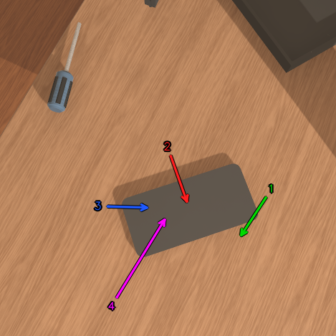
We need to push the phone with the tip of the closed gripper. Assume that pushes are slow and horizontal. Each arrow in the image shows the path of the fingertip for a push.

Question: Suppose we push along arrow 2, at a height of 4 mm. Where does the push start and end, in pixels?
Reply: From (170, 155) to (186, 201)

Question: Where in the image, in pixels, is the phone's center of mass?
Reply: (189, 209)

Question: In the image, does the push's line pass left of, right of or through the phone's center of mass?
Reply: Through it

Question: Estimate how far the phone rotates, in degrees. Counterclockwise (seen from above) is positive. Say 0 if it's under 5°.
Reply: 0
